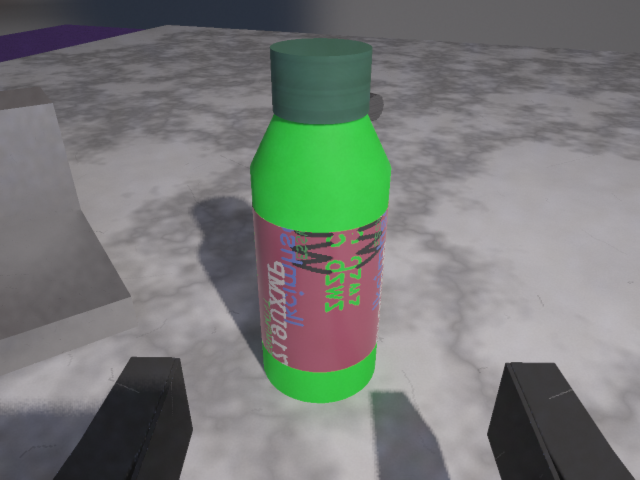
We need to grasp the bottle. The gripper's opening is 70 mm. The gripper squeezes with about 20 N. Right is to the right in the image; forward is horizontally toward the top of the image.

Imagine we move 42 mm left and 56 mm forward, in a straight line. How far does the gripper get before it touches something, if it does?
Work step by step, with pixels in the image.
Path of the gripper's tip: (340, 397) to (205, 262)
Height above the table: 51 mm to 51 mm
After 57 mm, a finger hits the bottle at (341, 251).
Answer: About 57 mm
